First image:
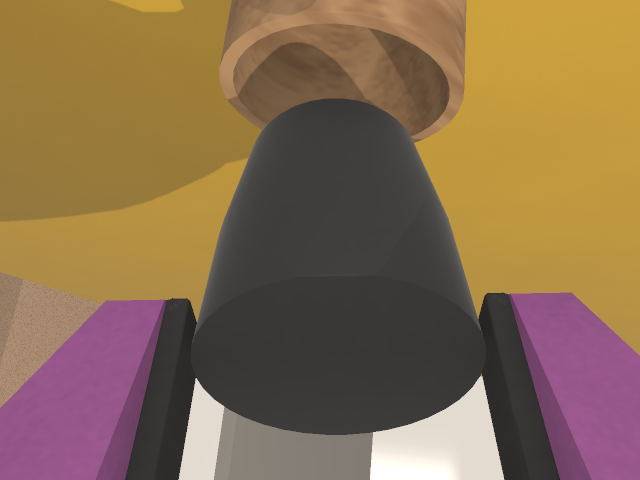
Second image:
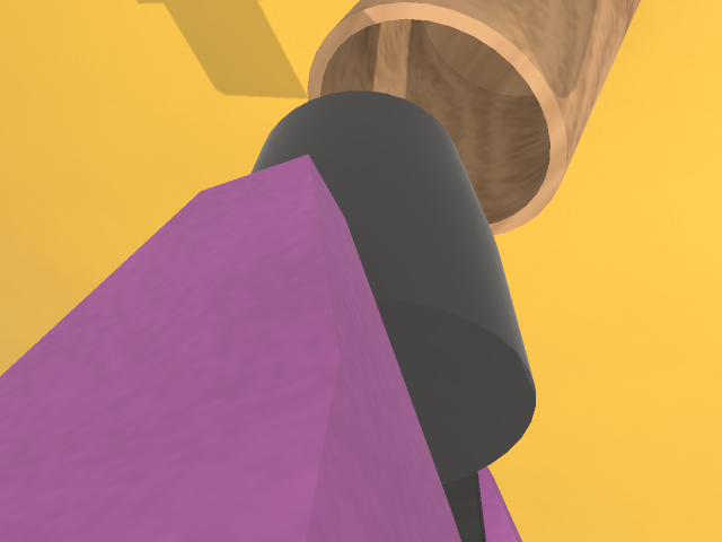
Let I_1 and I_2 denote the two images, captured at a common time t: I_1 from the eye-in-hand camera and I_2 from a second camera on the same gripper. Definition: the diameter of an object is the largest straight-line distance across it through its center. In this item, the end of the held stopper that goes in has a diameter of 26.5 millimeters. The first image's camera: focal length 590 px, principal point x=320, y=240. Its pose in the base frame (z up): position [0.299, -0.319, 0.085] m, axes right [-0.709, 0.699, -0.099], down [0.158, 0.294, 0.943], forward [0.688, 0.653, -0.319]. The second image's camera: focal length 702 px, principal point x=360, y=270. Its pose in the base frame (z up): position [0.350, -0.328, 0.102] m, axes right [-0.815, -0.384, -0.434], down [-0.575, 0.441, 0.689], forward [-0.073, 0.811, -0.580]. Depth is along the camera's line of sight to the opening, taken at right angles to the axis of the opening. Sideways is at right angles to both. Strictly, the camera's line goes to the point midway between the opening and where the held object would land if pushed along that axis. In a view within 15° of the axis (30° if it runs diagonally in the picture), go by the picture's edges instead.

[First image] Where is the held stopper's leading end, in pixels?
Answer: x=333, y=170

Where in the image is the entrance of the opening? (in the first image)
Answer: x=340, y=95

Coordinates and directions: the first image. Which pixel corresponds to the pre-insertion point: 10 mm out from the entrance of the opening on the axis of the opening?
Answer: x=332, y=166

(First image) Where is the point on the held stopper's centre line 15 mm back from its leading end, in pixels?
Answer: x=335, y=254

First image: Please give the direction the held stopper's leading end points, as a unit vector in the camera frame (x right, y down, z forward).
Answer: [0.00, -0.72, 0.69]

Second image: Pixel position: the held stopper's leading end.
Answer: x=359, y=178

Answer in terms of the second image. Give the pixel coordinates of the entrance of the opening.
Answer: x=428, y=134

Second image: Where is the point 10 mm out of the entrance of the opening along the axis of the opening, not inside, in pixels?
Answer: x=392, y=190

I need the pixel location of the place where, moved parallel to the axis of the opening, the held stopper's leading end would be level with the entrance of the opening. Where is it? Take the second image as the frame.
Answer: x=389, y=135

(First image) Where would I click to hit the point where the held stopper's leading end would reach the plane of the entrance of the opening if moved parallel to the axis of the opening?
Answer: x=339, y=116

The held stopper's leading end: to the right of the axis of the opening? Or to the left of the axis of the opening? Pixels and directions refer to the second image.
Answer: left

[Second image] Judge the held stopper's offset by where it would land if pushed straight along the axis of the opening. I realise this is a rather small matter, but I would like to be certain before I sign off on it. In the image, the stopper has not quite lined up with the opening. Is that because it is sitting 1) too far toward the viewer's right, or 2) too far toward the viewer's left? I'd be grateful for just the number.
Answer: 2

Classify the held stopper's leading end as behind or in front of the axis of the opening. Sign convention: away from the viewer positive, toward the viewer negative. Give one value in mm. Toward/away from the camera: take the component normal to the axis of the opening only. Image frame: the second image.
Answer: 4

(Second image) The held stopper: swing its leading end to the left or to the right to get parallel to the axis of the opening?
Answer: right

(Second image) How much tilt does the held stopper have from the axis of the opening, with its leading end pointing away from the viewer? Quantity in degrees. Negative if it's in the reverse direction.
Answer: 14.6

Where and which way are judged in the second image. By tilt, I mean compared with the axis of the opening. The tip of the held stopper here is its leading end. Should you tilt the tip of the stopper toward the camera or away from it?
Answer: toward
